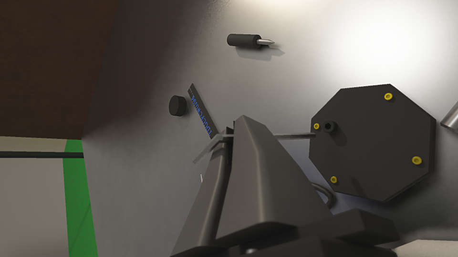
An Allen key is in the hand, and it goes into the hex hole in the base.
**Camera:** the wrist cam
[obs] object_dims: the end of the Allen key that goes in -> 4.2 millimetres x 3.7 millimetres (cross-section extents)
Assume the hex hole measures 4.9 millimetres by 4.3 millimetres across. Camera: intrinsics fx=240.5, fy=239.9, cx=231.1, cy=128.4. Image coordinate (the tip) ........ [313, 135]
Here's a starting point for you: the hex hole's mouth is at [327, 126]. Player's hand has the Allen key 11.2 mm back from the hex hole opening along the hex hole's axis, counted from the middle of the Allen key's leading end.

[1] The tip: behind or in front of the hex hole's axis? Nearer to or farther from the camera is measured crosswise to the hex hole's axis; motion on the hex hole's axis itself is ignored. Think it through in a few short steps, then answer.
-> Tip at [313, 135], hex hole at [327, 126]
Gap along the axis ≈ 11.2 mm
Pushed straight in, it lands at [321, 136]
Its miss has a component of 4.2 px away from the viewer
Scale that way ≈ 1.33 px/mm
Offset = 4.2 / 1.33 = 3.2 mm
Final answer: Behind
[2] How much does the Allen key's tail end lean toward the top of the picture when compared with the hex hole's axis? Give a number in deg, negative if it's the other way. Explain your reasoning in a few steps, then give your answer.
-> Tip at [313, 135]
50 mm back along its center line: [260, 137]
If it were straight, that would be at [267, 129]
The difference has a component of 9.1 px toward the bottom of the picture
At about 1.78 px/mm, that's 9.1 / 1.78 = 5.1 mm
Its tail end leans asin(5.1 / 50) = 6° that way, so its tip points toward the top of the picture
Final answer: -6
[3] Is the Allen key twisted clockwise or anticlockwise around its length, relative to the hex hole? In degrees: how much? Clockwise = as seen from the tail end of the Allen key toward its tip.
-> Can't tell exactly from this view: somewhere between 9° clockwise and 32° anticlockwise. A closer look or another angle would help.
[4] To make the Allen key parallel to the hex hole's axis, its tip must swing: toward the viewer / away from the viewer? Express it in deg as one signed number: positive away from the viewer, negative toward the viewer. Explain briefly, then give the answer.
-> Tip at [313, 135]
50 mm back along its center line: [260, 137]
If it were straight, that would be at [267, 129]
The difference has a component of 6.0 px away from the viewer
At about 1.37 px/mm, that's 6.0 / 1.37 = 4.4 mm
Its tail end leans asin(4.4 / 50) = 5° that way, so its tip points toward the viewer
Final answer: 5
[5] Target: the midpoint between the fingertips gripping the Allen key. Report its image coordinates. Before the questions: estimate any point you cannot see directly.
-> [241, 129]
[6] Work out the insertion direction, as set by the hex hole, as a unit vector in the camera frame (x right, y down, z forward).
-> [0.74, 0.08, 0.67]
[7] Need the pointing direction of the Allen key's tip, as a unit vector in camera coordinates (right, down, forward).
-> [0.81, -0.01, 0.59]
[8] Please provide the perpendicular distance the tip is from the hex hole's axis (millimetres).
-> 8.5 mm
